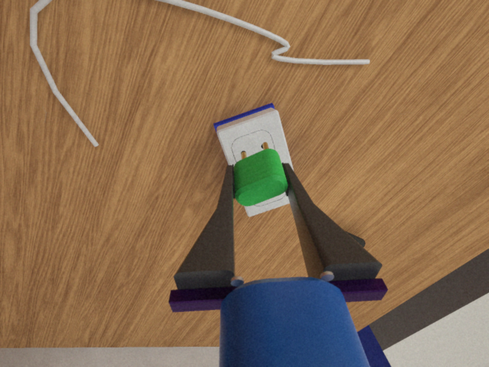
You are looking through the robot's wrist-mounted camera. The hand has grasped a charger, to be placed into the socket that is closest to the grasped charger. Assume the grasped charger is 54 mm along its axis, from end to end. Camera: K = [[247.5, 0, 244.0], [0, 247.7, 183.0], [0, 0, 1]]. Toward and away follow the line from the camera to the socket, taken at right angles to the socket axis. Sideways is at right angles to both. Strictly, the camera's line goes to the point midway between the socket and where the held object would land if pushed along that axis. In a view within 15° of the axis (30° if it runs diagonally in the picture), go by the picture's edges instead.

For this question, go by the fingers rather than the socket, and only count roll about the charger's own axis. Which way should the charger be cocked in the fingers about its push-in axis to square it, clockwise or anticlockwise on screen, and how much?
clockwise, 26°
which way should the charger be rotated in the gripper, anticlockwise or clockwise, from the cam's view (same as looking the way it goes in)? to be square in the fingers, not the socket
clockwise
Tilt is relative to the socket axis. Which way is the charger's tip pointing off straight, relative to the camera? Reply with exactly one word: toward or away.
toward
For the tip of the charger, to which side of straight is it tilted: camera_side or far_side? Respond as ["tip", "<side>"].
["tip", "camera_side"]
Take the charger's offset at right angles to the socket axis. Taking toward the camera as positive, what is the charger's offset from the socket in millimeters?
6.2 mm
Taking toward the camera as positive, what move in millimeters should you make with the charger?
-6.2 mm
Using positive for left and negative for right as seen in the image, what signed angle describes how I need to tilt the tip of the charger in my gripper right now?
10°
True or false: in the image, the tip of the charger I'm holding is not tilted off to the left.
True
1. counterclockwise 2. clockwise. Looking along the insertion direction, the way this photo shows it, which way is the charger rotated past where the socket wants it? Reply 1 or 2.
1
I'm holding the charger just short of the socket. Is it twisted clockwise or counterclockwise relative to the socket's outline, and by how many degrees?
Counterclockwise, 9 degrees.
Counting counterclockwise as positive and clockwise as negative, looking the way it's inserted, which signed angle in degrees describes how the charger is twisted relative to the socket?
9°
